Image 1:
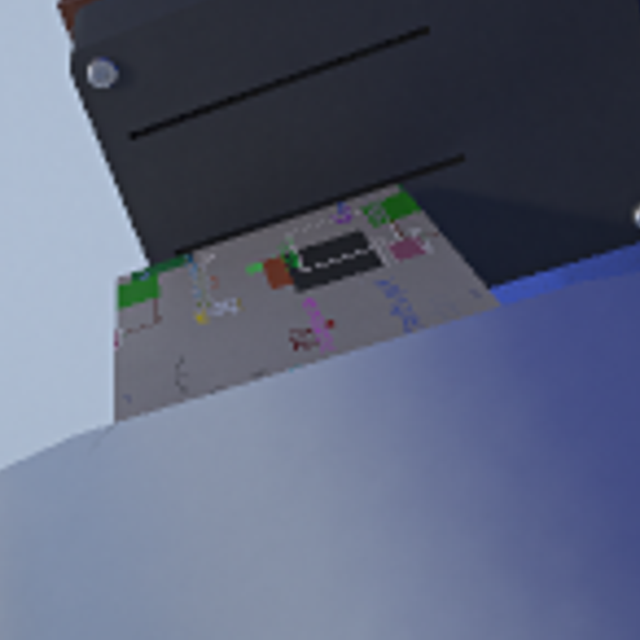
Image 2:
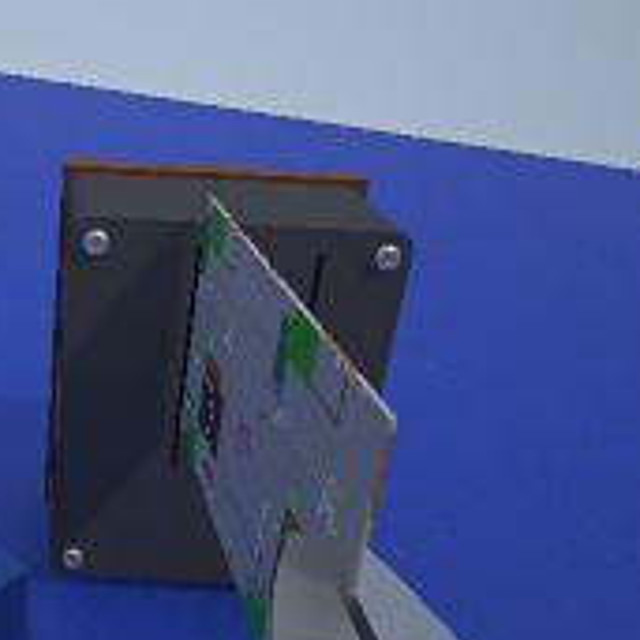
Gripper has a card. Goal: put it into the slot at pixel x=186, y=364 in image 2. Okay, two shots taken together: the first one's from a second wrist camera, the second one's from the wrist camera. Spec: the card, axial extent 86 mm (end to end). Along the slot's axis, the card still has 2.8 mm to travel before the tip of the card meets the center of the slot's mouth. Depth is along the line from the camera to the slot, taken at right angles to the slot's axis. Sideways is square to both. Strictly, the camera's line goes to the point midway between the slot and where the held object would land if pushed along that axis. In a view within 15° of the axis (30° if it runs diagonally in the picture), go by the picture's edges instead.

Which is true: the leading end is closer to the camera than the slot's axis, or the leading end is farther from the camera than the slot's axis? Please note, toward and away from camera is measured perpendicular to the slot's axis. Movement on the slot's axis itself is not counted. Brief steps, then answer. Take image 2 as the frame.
Image 2: leading end at (195, 318), slot at (186, 364)
Image 1: leading end at (253, 233), slot at (315, 207)
Let g be the gap along the axis, d the offset away from image 2's camera, and s the offset to the right in image 2
s ≈ 4.8 mm
In image 2 it looks -8.7 mm out along the axis: 0.47 g + 0.88 d - 0.02 s = -8.7
In image 1 it looks -0.4 mm out along the axis: 0.44 g - 0.22 d - 0.87 s = -0.4
Solving: g = 2.9 mm, d = -11.3 mm
Answer: closer
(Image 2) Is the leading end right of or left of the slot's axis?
right
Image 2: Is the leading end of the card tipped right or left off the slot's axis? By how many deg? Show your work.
Leading end at (195, 318)
50 mm back along its center line: (261, 448)
If it were straight, that would be at (241, 448)
The difference has a component of 19.5 px right
At about 6.44 px/mm, that's 19.5 / 6.44 = 3.0 mm
Its rear end leans asin(3.0 / 50) = 3° that way, so its leading end points left
Answer: left, 3°
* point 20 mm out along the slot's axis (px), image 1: (340, 255)
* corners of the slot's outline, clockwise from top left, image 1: (177, 249), (459, 155), (461, 162), (180, 255)
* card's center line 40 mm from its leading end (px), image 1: (289, 334)
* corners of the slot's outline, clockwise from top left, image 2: (196, 251), (204, 251), (176, 465), (170, 464)
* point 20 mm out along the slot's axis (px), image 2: (199, 409)
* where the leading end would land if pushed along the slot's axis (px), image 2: (193, 313)
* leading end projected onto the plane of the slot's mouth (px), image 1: (251, 227)
